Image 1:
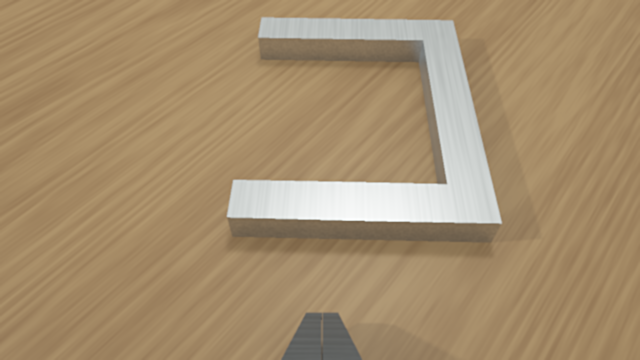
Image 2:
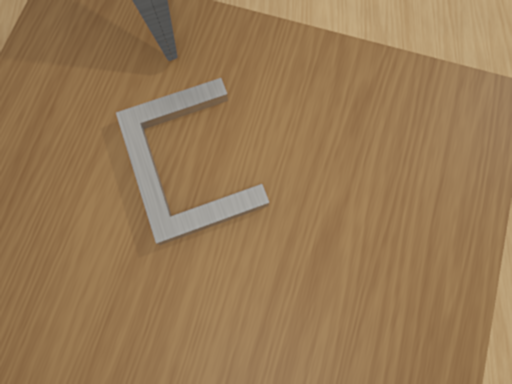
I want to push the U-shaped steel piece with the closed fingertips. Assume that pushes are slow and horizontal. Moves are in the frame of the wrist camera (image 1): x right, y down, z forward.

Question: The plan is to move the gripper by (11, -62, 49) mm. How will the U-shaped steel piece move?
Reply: It slides, and turns clockwise by about 10° (seen from above).

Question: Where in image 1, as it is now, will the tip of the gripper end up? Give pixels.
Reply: (350, 125)

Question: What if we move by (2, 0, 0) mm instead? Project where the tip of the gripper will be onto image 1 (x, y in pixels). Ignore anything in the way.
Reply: (330, 327)

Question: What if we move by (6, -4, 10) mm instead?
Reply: (340, 305)
